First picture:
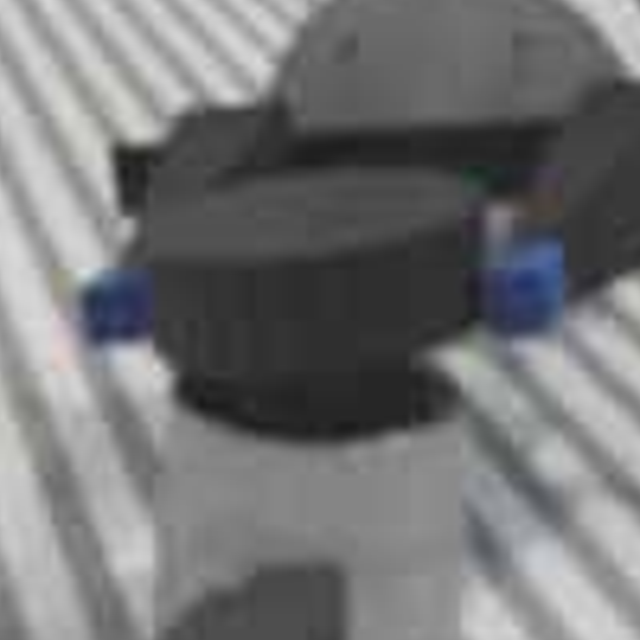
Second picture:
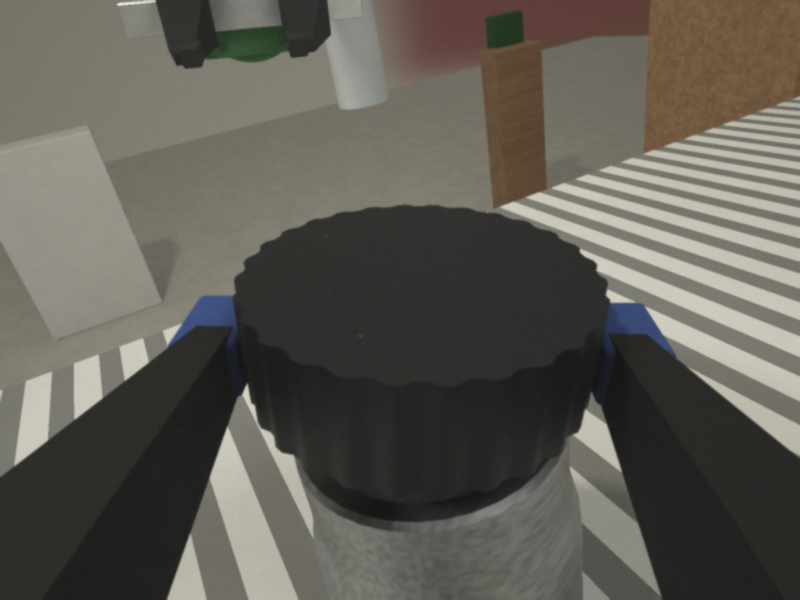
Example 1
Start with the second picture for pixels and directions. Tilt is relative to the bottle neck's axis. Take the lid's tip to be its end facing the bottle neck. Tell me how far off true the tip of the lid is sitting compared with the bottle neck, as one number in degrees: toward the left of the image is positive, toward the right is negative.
9°
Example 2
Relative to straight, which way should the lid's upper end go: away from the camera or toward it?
Its upper end should go away from the camera.
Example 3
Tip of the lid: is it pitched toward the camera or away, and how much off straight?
Away, 2°
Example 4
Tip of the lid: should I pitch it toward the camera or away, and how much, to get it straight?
Toward, 2°
